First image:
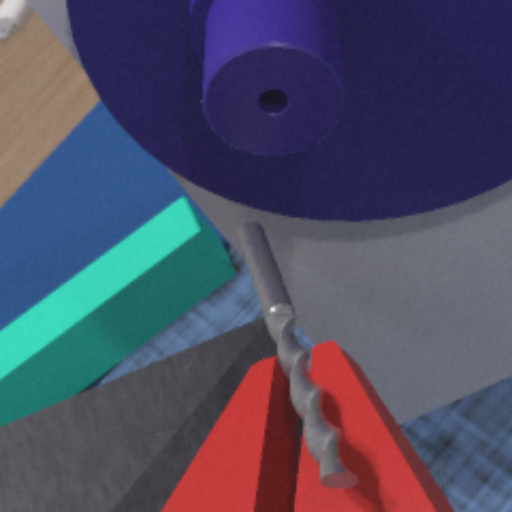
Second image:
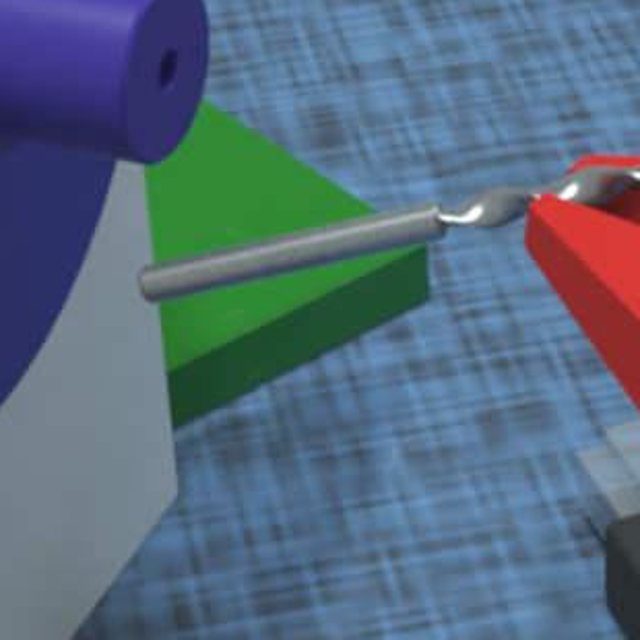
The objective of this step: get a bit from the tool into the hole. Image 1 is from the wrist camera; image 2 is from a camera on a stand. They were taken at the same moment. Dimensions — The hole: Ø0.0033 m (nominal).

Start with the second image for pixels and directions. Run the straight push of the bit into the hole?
Not yet. Swing the bit's tail end 23° down in the image and 5° towards the camera, pivoting on its leading end. Shift the bit 17 mm up in the image and 1 mm away from the camera. Then push it straight in.
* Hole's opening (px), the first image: (273, 102)
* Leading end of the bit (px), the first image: (250, 233)
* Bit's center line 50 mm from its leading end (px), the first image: (325, 441)
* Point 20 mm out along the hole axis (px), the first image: (276, 225)
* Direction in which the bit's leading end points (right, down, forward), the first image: [-0.22, -0.13, 0.97]
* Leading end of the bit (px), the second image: (144, 286)
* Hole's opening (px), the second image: (169, 70)
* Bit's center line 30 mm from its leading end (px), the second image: (501, 206)
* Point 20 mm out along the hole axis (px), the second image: (395, 111)
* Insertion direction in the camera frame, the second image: [-0.92, -0.17, 0.35]
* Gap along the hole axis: 2 mm
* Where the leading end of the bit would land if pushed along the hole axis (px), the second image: (121, 281)
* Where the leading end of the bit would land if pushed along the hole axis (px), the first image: (250, 221)
